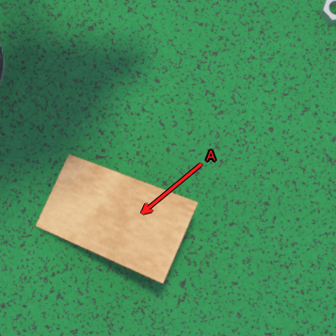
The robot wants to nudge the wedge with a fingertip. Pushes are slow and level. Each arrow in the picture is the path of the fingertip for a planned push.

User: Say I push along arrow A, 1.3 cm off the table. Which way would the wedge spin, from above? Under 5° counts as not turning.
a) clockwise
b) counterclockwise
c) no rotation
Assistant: c
